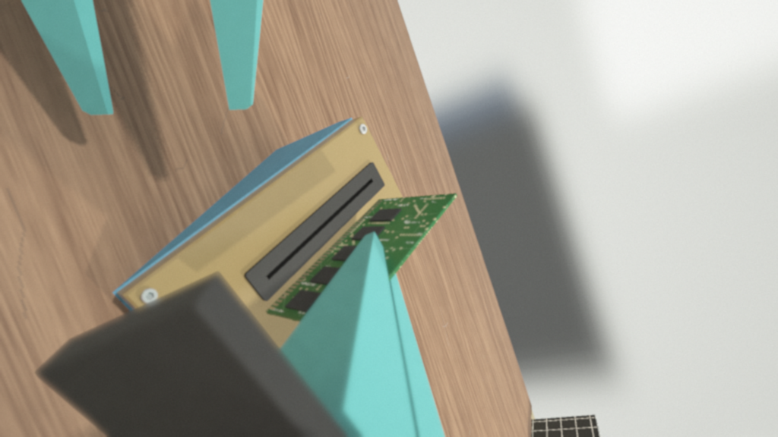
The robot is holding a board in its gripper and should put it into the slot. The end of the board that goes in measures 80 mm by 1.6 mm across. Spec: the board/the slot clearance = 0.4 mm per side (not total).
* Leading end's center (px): (330, 248)
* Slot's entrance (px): (326, 222)
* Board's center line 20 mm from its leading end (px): (361, 250)
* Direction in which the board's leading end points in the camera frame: [-0.74, 0.02, 0.67]
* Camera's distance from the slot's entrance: 19.9 cm
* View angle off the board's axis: 40°
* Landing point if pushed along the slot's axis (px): (310, 248)
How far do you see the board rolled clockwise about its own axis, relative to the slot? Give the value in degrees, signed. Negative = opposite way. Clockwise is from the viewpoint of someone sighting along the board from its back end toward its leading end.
1
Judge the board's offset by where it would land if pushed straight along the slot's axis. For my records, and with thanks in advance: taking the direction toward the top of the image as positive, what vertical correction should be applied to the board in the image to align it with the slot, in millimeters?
+12.3 mm
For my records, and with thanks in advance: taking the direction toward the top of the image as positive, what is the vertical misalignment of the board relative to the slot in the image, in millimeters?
-12.3 mm
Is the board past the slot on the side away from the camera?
No
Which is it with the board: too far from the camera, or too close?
Too close to the camera, 9.4 mm.
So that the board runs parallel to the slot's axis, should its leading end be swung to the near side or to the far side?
Far side
